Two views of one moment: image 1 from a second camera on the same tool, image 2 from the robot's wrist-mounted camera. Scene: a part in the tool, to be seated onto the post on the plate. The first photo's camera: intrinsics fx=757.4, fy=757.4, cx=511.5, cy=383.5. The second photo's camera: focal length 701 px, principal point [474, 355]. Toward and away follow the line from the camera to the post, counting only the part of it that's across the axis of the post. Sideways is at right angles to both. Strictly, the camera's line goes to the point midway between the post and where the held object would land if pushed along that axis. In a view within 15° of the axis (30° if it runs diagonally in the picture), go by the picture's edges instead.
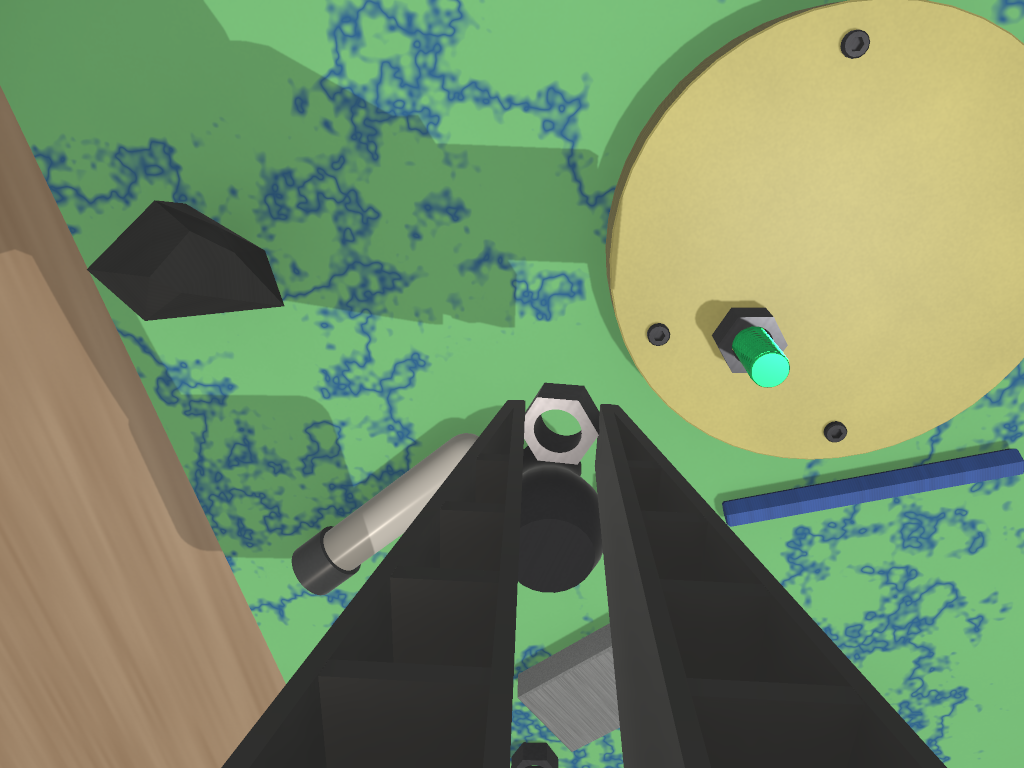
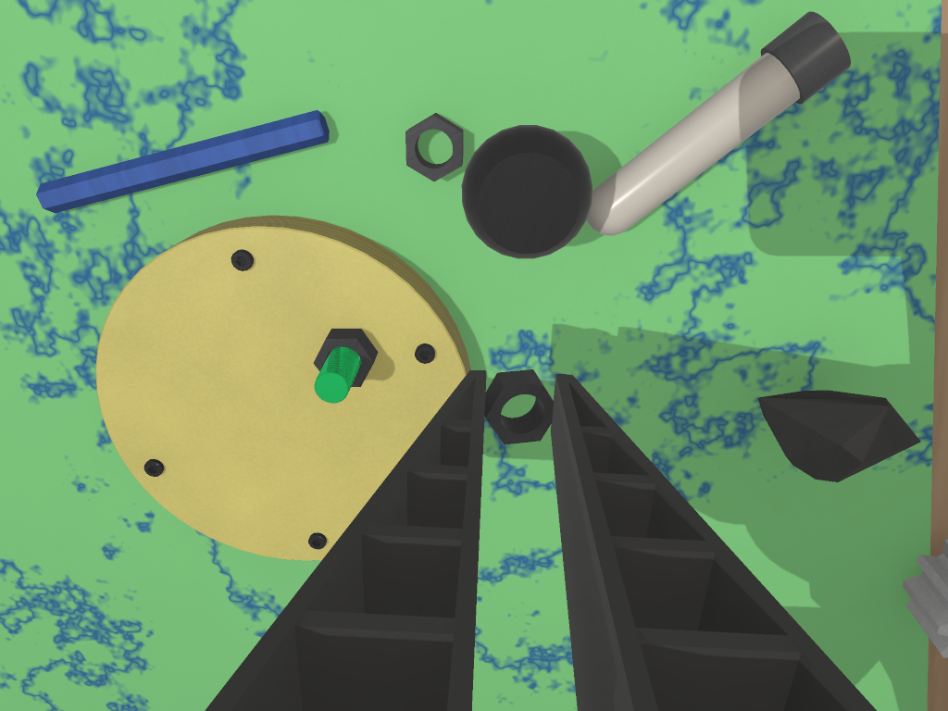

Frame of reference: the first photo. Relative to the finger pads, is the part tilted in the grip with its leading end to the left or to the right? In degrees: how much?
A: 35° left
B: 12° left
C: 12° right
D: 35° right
C
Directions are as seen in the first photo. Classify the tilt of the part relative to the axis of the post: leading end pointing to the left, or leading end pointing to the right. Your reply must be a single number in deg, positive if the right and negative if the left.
11
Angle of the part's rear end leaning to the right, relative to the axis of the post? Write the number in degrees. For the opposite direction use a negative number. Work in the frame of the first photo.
-11
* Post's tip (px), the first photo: [770, 370]
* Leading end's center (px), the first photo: [564, 414]
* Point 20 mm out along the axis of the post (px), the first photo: [802, 415]
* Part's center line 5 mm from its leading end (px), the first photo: [559, 426]
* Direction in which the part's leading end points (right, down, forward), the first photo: [0.24, -0.40, 0.88]
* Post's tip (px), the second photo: [331, 388]
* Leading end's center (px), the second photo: [514, 398]
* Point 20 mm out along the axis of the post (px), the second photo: [308, 433]
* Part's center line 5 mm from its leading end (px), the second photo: [520, 410]
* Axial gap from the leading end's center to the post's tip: 0.0121 m
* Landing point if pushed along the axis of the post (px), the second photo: [513, 373]
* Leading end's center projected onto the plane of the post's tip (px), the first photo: [562, 387]
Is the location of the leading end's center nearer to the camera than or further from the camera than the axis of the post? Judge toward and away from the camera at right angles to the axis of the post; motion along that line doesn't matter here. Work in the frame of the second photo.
Nearer
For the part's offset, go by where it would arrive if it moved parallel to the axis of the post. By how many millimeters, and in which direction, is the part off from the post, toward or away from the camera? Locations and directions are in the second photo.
13.9 mm toward the camera
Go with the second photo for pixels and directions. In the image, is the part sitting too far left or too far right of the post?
Right
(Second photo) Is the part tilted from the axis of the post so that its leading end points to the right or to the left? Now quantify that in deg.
Left, 11°
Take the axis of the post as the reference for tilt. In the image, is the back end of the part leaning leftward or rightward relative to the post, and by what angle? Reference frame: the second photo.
Rightward, 11°
